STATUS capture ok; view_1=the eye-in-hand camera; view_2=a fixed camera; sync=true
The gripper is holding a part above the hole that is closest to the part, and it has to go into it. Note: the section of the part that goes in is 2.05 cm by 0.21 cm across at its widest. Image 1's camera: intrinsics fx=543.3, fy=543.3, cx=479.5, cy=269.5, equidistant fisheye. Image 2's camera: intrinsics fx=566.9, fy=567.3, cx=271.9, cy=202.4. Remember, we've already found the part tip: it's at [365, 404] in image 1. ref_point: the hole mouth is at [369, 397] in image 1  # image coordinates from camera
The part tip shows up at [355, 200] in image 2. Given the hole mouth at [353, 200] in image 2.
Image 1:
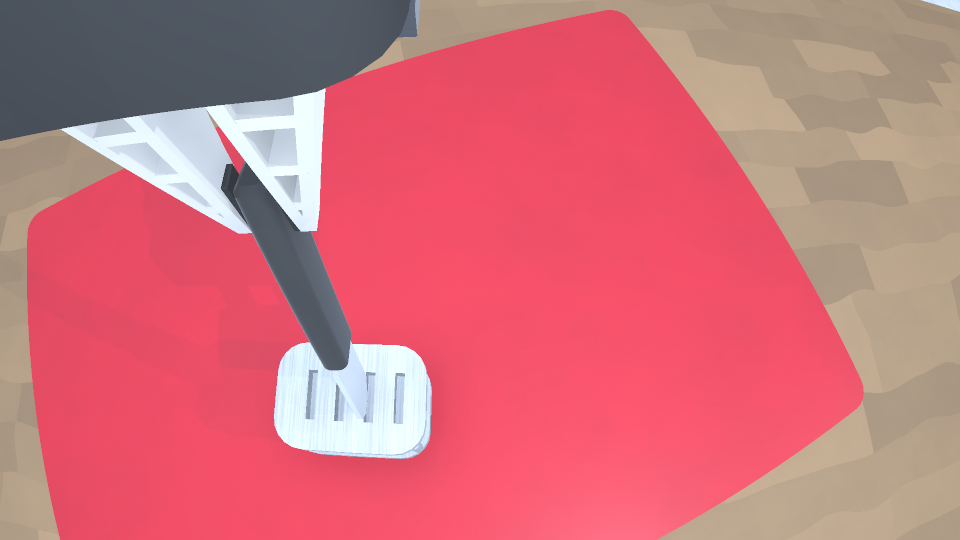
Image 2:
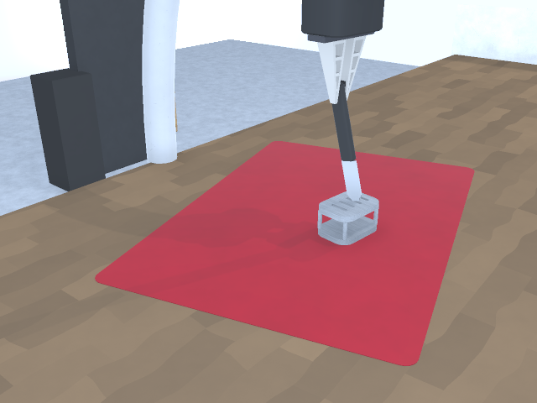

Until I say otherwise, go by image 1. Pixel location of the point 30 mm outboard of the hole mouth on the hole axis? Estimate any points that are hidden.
[355, 384]
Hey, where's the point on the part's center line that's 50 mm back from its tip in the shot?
[338, 350]
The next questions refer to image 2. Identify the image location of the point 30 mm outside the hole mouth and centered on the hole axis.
[355, 177]
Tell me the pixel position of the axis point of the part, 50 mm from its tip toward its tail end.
[348, 160]
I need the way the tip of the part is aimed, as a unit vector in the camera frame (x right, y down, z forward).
[0.20, 0.94, 0.28]
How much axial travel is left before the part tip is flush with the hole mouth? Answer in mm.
1.2 mm
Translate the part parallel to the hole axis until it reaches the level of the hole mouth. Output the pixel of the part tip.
[355, 201]
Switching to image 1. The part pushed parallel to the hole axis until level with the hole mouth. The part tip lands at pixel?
[366, 404]
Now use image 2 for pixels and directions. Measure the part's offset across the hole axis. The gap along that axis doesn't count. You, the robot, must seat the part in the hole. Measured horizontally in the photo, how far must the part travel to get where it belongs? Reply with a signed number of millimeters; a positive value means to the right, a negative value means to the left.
-1.9 mm
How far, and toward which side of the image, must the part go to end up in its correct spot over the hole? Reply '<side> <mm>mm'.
left 1.9mm
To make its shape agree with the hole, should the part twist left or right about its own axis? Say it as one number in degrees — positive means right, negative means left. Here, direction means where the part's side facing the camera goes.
-2
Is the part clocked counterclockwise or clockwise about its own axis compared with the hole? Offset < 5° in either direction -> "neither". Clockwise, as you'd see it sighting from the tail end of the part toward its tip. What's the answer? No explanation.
neither
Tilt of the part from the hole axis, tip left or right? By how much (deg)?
Right, 12°
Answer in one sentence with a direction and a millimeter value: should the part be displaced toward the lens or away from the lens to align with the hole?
It should be displaced 3.0 mm away from the lens.
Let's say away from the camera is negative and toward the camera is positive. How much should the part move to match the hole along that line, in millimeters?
-3.0 mm
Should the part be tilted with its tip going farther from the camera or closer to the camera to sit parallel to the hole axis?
Farther
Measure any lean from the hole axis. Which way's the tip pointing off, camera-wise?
Toward the camera.
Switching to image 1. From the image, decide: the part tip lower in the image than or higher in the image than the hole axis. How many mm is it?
Lower, 3.3 mm
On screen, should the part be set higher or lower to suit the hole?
higher
